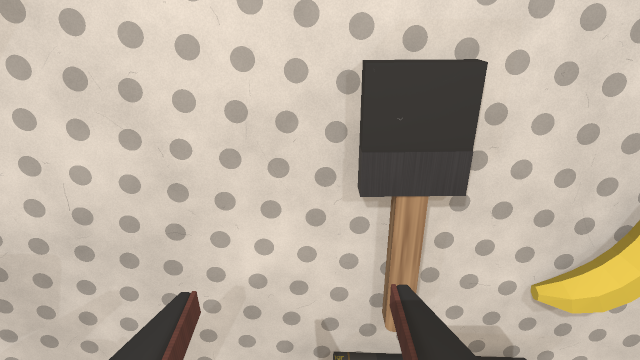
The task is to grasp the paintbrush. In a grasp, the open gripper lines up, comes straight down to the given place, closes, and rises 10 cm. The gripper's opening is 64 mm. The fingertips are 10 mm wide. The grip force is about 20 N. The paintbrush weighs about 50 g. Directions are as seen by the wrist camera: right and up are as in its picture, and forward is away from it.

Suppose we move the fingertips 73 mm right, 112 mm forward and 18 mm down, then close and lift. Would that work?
Yes.
